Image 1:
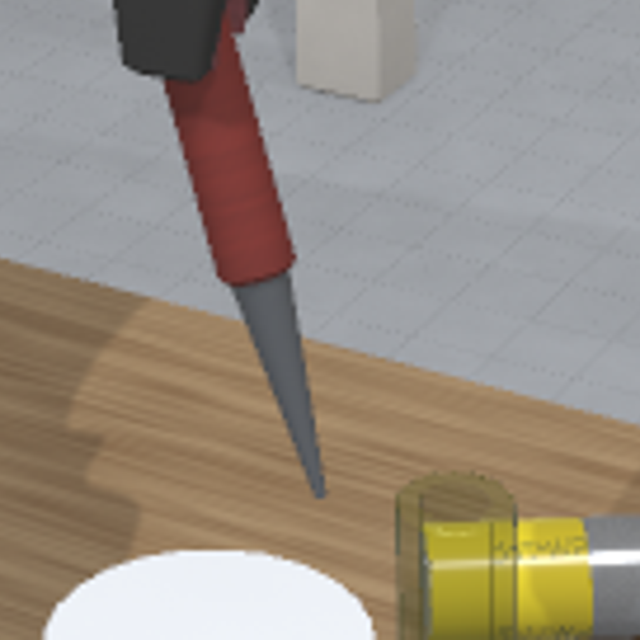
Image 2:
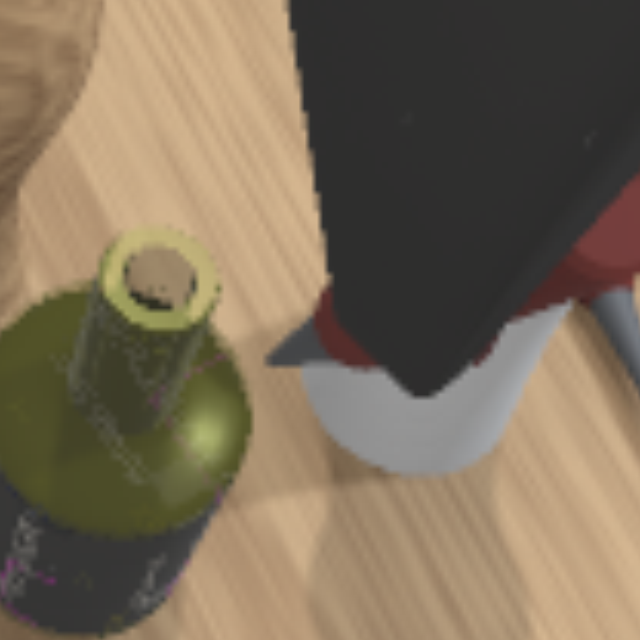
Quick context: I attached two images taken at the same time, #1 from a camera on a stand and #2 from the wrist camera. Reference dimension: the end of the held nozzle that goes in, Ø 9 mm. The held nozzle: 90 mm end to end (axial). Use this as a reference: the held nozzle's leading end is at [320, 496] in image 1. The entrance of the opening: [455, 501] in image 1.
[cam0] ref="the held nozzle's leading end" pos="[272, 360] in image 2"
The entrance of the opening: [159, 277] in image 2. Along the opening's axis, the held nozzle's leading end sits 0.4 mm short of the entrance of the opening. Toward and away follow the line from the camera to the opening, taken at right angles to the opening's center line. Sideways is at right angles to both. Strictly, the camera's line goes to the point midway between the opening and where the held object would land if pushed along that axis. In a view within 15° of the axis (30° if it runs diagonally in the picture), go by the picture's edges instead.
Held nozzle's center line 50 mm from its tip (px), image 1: [227, 161]
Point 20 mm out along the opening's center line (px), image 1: [453, 374]
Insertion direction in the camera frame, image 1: [0.05, 0.97, 0.25]
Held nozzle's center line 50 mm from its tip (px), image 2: [417, 295]
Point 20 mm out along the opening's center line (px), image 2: [186, 200]
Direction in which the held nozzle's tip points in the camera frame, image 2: [-0.15, 0.18, 0.97]
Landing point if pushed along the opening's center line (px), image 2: [271, 362]
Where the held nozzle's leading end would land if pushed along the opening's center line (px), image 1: [320, 499]
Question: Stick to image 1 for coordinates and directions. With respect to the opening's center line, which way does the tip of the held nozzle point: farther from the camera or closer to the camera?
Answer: Closer
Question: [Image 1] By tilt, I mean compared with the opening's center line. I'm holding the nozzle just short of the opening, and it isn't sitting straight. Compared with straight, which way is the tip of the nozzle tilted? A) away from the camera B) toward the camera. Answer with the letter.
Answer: B
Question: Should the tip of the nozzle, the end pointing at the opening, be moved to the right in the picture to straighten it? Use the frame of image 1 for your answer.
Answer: No
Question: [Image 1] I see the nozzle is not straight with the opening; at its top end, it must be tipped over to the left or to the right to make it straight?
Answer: It must be tipped to the right.
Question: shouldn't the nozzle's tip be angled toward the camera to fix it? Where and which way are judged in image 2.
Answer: yes
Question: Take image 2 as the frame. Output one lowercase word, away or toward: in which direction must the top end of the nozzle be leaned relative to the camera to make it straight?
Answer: away
